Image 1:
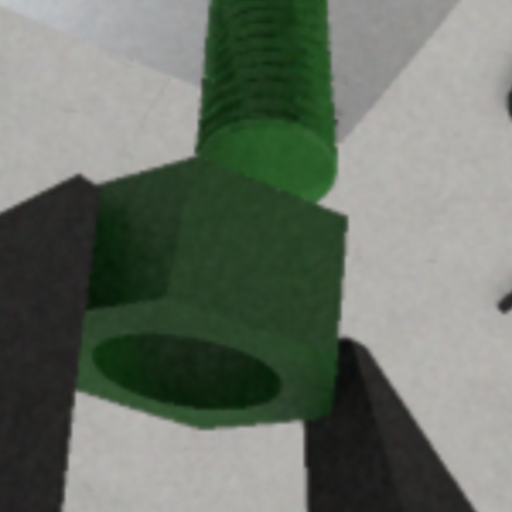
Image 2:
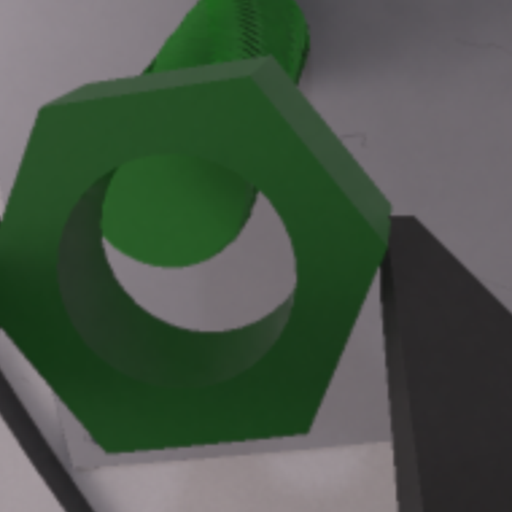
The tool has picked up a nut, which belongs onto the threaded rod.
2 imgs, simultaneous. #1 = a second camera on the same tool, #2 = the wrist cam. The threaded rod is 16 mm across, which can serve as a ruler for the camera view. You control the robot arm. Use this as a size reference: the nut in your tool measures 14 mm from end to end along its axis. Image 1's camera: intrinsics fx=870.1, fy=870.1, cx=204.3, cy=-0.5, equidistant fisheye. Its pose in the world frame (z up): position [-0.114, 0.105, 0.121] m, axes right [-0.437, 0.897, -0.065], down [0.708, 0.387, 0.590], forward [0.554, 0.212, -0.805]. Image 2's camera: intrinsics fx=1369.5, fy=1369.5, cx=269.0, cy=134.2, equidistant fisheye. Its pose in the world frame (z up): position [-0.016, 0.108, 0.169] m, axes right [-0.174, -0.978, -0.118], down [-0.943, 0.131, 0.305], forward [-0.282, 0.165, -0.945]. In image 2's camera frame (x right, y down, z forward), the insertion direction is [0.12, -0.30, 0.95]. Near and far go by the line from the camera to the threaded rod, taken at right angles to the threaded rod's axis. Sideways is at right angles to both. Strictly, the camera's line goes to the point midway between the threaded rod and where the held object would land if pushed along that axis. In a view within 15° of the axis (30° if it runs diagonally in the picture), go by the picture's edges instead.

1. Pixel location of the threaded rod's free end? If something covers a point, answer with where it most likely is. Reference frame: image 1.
(265, 175)
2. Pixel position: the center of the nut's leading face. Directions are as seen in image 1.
(210, 246)
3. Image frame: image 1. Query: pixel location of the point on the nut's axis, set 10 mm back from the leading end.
(192, 339)
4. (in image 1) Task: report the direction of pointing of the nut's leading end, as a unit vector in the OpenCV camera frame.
[0.16, -0.67, 0.72]
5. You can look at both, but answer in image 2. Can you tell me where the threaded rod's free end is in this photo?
(163, 189)
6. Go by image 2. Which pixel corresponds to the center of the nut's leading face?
(205, 229)
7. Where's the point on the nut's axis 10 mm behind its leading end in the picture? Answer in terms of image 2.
(183, 261)
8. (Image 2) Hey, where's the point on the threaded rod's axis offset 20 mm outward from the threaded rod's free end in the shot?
(112, 281)
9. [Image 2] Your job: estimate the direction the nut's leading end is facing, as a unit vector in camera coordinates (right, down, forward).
[0.11, -0.16, 0.98]
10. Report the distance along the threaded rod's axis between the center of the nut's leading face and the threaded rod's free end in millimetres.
11.7 mm
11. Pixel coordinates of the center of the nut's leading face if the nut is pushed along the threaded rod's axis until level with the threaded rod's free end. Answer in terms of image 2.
(227, 179)
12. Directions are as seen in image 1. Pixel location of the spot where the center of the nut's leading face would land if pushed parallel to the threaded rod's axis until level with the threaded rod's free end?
(216, 158)
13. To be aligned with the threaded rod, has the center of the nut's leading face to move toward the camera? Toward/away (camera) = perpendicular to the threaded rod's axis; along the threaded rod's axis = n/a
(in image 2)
no
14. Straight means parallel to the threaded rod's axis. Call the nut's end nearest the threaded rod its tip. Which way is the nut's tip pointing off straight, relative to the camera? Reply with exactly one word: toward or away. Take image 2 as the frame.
away
